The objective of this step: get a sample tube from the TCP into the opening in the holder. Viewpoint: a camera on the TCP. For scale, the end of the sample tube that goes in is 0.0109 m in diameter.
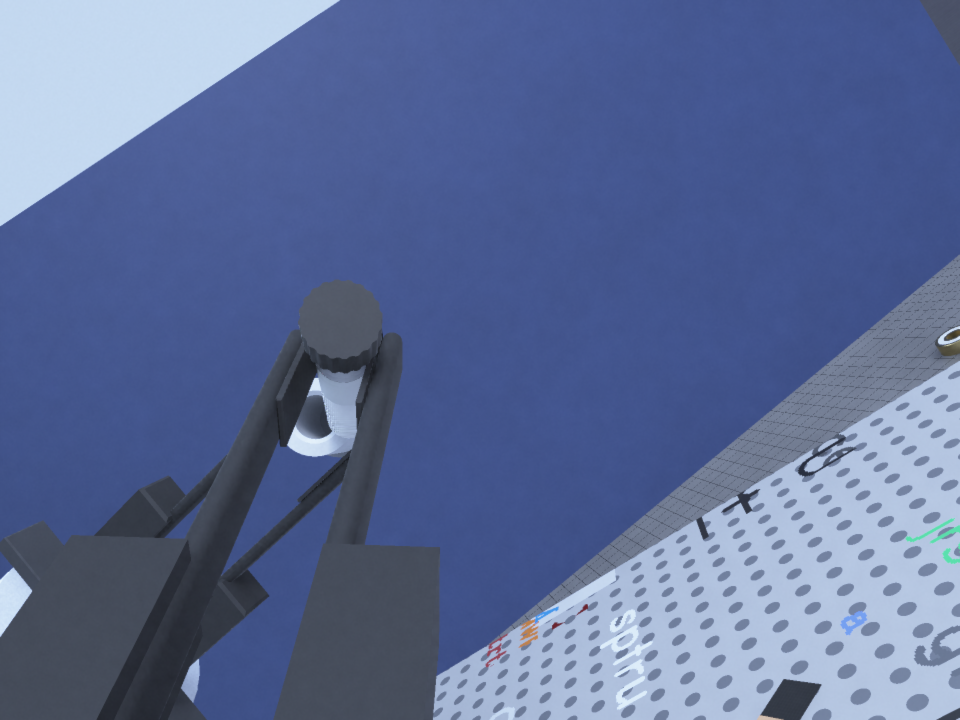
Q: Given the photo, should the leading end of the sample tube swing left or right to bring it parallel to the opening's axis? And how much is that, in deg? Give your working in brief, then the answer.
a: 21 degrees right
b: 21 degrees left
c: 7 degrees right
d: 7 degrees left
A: Leading end at [349, 417]
50 mm back along its center line: [345, 370]
If it were straight, that would be at [311, 414]
The difference has a component of 32.4 px right
At about 4.99 px/mm, that's 32.4 / 4.99 = 6.5 mm
Its back end leans asin(6.5 / 50) = 7° that way, so its leading end points left
=> c
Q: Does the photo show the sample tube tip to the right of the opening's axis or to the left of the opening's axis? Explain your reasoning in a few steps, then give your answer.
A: Leading end at [349, 417], opening at [315, 417]
Gap along the axis ≈ 1.2 mm
Pushed straight in, it lands at [349, 418]
Its miss has a component of 34.9 px right
Scale that way ≈ 3.88 px/mm
Offset = 34.9 / 3.88 = 9.0 mm
=> right
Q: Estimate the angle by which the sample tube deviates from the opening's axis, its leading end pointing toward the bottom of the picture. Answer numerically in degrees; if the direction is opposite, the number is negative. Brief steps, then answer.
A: Leading end at [349, 417]
50 mm back along its center line: [345, 370]
If it were straight, that would be at [311, 414]
The difference has a component of 44.0 px toward the top of the picture
At about 4.99 px/mm, that's 44.0 / 4.99 = 8.8 mm
Its back end leans asin(8.8 / 50) = 10° that way, so its leading end points toward the bottom of the picture
=> 10
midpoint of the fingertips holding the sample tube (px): [346, 350]
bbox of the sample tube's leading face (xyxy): [329, 399, 368, 436]
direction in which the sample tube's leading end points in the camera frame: [-0.13, 0.25, 0.96]
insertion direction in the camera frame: [0.00, 0.08, 1.00]
